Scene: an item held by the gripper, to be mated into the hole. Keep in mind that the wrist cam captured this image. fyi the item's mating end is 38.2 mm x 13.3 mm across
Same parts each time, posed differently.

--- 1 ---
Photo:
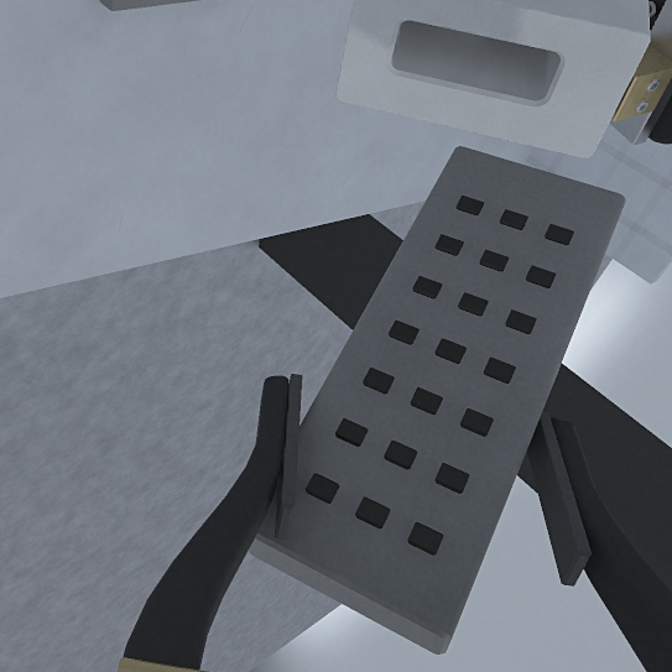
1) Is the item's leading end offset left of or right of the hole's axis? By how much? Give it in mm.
right, 18 mm

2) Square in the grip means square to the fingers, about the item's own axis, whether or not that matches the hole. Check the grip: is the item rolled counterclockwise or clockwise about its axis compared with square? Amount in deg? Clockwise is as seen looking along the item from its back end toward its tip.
counterclockwise, 10 deg
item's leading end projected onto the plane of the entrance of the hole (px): (541, 107)
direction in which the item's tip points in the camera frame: [0.50, -0.73, 0.47]

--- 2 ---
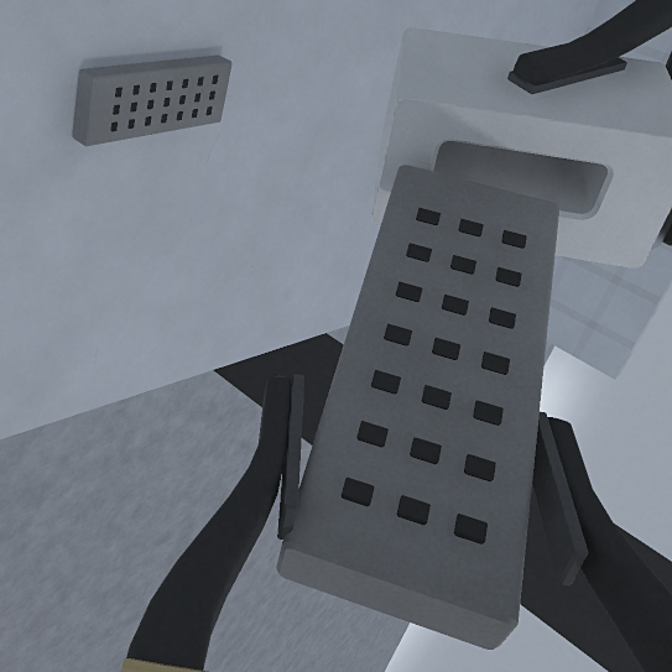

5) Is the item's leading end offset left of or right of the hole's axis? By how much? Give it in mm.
left, 11 mm

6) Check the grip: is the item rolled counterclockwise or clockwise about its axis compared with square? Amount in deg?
counterclockwise, 1 deg
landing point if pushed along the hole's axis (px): (471, 190)
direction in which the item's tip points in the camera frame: [0.32, -0.69, 0.65]

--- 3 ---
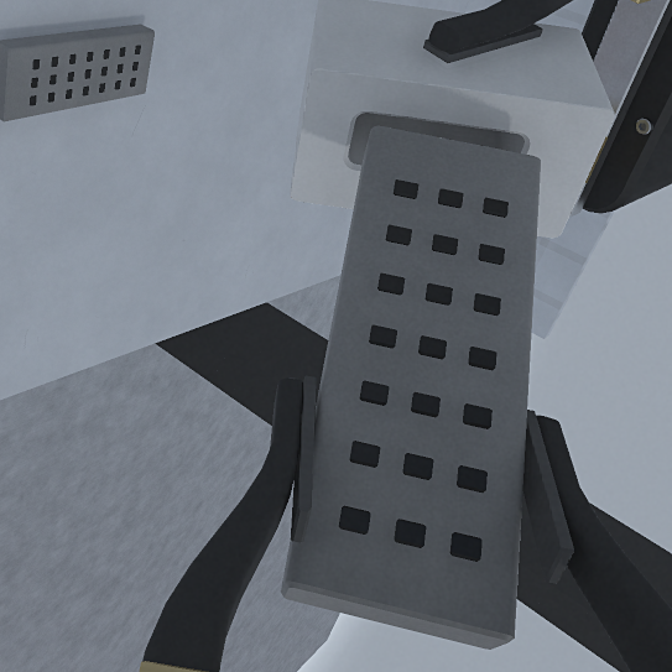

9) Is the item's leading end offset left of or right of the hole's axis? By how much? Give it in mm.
right, 3 mm

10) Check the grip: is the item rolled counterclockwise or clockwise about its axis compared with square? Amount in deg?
counterclockwise, 1 deg
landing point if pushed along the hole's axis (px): (448, 145)
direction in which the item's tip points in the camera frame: [0.23, -0.84, 0.49]

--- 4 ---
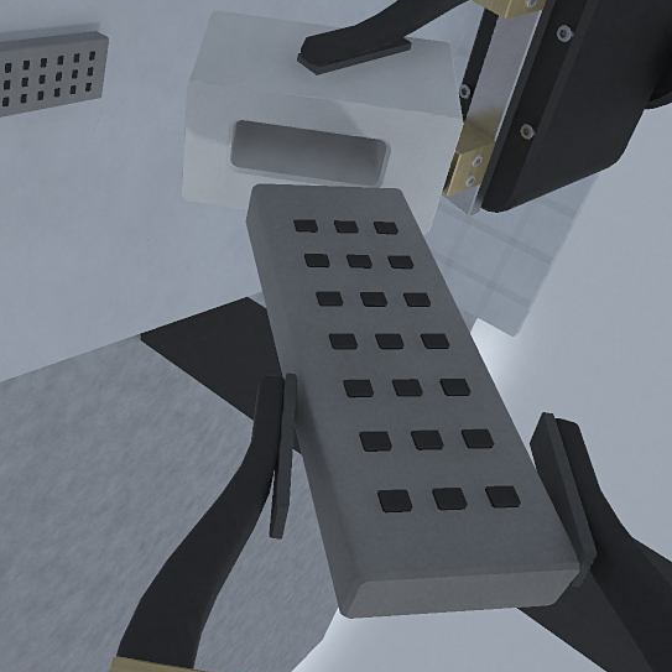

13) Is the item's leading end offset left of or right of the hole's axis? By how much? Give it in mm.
right, 5 mm

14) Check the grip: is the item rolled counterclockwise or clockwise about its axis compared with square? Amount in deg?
clockwise, 3 deg
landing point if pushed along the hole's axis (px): (325, 172)
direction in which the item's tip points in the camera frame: [-0.13, -0.67, 0.73]
